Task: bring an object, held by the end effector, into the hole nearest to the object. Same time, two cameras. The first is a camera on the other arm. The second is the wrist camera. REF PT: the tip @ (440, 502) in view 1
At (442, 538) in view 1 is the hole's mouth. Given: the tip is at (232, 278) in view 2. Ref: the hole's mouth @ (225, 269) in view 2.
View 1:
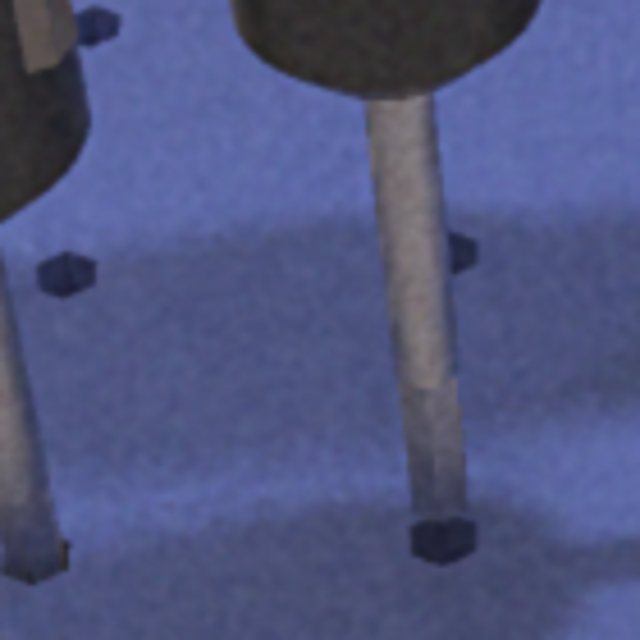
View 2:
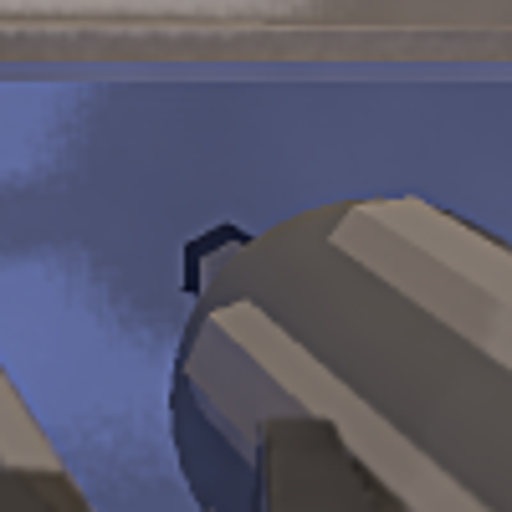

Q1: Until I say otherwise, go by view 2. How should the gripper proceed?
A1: It's lined up and straight, so slide it straight in.
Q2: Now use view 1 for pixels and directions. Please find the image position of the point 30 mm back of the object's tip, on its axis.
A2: (394, 56)
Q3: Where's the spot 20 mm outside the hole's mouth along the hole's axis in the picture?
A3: (415, 261)
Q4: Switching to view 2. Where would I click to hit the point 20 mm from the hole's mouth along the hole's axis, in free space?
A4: (296, 332)
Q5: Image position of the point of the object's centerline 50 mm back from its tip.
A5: (459, 474)
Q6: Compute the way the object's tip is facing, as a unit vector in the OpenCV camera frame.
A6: [0.00, -0.17, 0.99]
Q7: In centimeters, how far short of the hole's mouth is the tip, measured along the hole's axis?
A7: 0.28 cm
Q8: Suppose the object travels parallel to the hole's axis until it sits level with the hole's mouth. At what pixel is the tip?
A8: (223, 270)
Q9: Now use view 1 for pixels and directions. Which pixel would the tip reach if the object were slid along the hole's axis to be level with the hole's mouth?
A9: (444, 538)
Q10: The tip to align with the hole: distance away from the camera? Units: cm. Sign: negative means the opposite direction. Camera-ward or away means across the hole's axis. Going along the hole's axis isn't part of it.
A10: 0.00
